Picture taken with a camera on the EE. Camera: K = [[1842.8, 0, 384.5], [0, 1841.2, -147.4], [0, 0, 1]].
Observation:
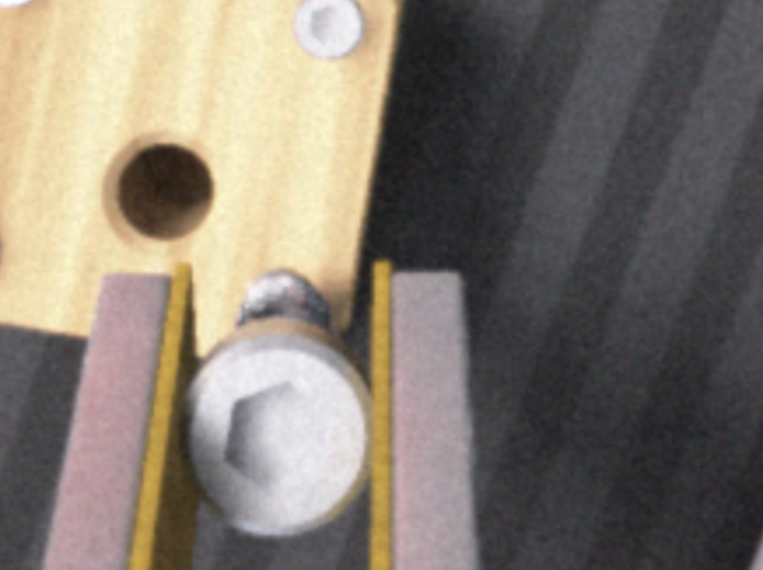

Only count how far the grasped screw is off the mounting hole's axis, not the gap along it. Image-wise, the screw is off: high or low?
Low
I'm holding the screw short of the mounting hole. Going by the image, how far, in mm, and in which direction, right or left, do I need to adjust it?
10.5 mm, left
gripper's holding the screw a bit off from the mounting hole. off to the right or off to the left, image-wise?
to the right
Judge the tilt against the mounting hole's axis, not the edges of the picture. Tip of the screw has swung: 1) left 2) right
1
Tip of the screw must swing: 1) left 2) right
2
